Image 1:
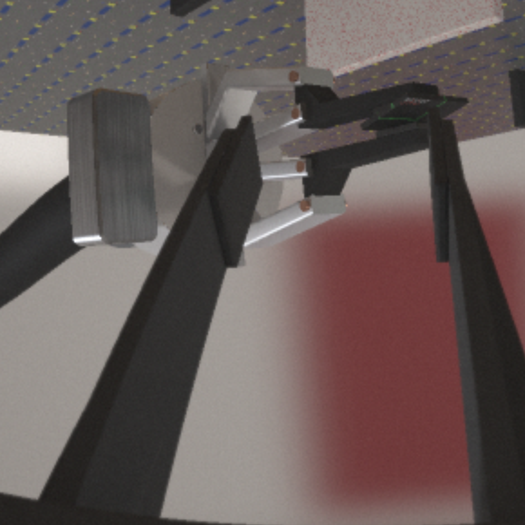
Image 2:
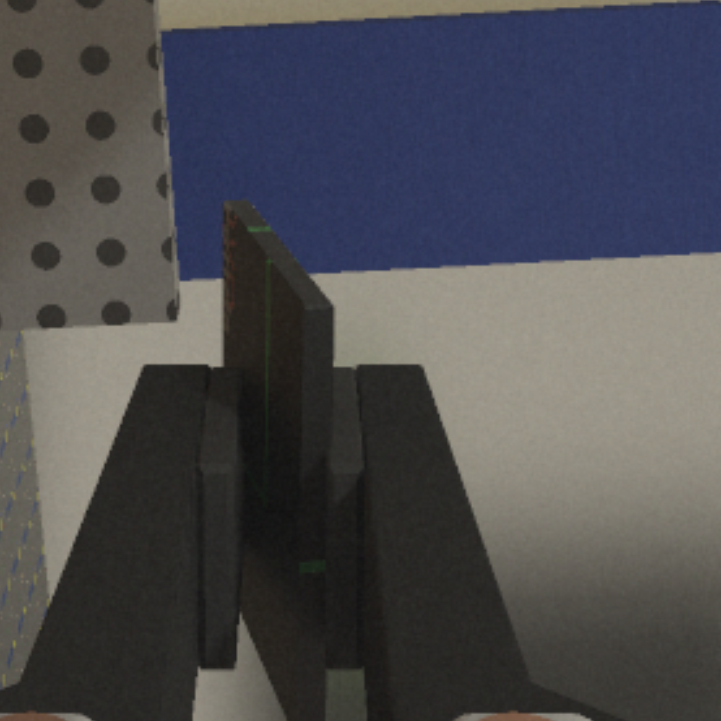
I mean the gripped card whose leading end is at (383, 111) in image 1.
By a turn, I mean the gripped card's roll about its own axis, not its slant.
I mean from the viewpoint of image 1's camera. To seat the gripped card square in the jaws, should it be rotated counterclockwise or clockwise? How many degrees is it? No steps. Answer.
15 degrees clockwise

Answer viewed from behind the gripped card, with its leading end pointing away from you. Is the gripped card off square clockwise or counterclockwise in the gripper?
clockwise

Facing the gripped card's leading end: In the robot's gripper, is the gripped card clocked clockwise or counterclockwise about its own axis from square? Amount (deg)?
15 degrees counterclockwise
